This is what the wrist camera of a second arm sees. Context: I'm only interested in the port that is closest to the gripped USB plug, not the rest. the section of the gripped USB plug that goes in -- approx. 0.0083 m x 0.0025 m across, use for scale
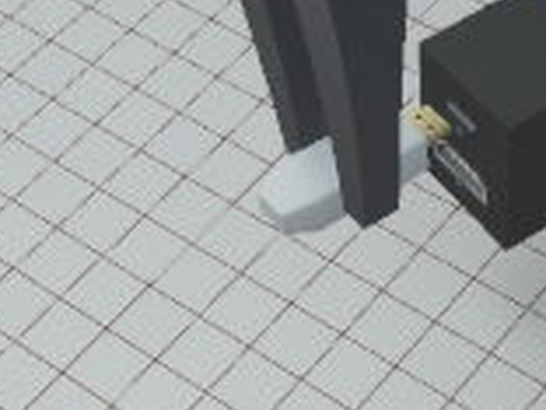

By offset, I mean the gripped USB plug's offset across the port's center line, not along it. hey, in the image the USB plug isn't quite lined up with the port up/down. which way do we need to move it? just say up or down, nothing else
down
